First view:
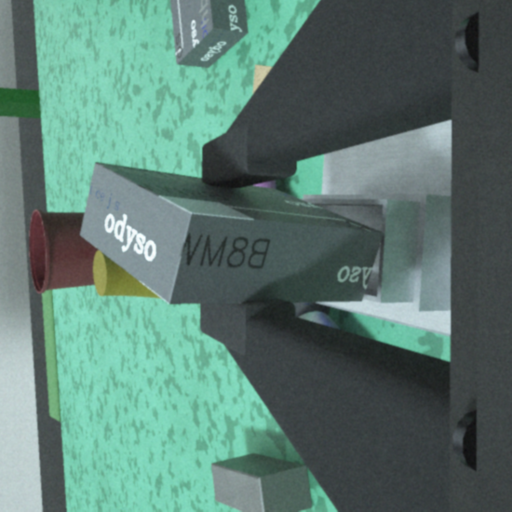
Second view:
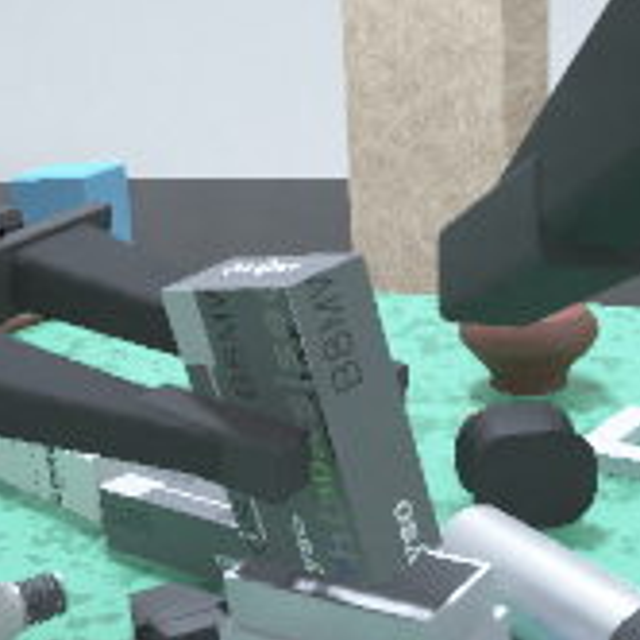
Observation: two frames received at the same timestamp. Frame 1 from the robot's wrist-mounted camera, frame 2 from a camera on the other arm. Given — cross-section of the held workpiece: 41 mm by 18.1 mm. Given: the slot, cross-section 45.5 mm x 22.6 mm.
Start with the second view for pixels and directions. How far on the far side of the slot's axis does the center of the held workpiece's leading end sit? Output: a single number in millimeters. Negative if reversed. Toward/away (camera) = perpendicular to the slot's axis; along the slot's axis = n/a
+0.4
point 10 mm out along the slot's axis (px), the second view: (351, 525)
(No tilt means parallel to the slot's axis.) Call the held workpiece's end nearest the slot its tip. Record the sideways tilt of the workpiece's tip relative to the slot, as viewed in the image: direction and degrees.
Right, 10°
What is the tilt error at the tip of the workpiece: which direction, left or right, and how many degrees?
Right, 10°
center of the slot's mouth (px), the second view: (356, 569)
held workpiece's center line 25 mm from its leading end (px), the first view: (245, 234)
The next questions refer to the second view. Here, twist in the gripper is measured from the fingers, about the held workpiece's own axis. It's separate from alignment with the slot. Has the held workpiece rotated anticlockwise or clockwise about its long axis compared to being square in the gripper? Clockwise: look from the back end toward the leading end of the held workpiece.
clockwise
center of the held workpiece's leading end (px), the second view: (341, 550)
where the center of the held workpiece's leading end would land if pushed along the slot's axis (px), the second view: (343, 570)
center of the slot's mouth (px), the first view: (322, 244)
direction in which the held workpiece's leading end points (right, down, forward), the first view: [0.77, 0.06, 0.63]
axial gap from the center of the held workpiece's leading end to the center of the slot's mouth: 4.4 mm
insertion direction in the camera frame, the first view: [0.88, 0.04, 0.47]
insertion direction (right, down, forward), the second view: [0.05, 0.88, 0.47]
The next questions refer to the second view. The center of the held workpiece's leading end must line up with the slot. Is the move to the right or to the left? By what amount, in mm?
2.4 mm right
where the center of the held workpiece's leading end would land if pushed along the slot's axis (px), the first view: (328, 241)
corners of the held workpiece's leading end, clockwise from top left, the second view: (247, 557), (311, 518), (443, 543), (376, 588)
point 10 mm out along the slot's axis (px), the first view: (292, 243)
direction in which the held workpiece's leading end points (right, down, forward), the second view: [0.24, 0.88, 0.40]
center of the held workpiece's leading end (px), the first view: (315, 240)
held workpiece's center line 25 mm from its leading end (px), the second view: (305, 434)
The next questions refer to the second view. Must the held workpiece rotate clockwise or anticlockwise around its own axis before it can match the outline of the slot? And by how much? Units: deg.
15 deg anticlockwise
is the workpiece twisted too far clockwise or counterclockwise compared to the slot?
clockwise
